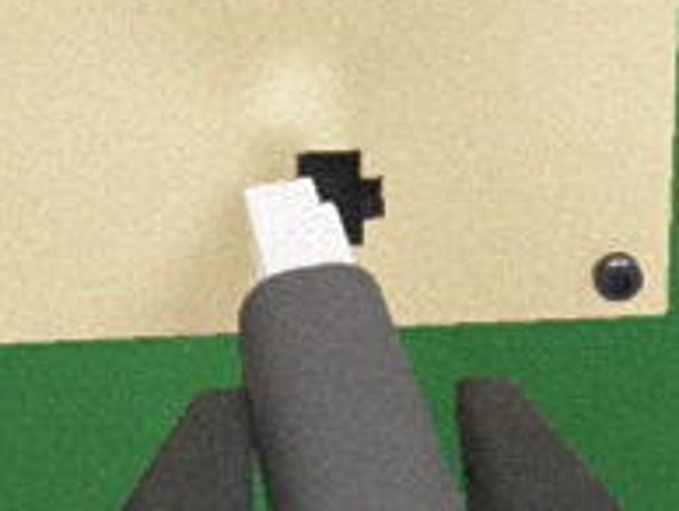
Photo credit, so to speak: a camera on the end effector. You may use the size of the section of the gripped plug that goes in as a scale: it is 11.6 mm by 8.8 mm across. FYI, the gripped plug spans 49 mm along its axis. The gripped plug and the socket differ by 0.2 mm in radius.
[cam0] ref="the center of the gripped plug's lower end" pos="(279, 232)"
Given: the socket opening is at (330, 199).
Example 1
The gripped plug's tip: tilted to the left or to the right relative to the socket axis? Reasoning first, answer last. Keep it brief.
Tip at (279, 232)
30 mm back along its center line: (348, 467)
If it were straight, that would be at (280, 476)
The difference has a component of 68.1 px to the right
At about 12.36 px/mm, that's 68.1 / 12.36 = 5.5 mm
Its rear end leans asin(5.5 / 30) = 11° that way, so its tip points to the left
Answer: Left

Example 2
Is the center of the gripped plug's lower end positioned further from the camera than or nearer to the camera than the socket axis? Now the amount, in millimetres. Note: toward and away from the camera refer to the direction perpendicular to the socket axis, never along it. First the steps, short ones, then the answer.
Tip at (279, 232), socket at (330, 199)
Gap along the axis ≈ 4.8 mm
Pushed straight in, it lands at (279, 202)
Its miss has a component of 0.5 px further from the camera
Scale that way ≈ 8.2 px/mm
Offset = 0.5 / 8.2 = 0.1 mm
Answer: Further, 0.1 mm

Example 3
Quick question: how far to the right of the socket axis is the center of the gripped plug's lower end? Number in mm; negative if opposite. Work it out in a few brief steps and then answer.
Tip at (279, 232), socket at (330, 199)
Gap along the axis ≈ 4.8 mm
Pushed straight in, it lands at (279, 202)
Its miss has a component of 50.5 px to the left
Scale that way ≈ 9.52 px/mm
Offset = 50.5 / 9.52 = 5.3 mm
Answer: -5.3

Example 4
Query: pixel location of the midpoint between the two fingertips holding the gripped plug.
(354, 402)
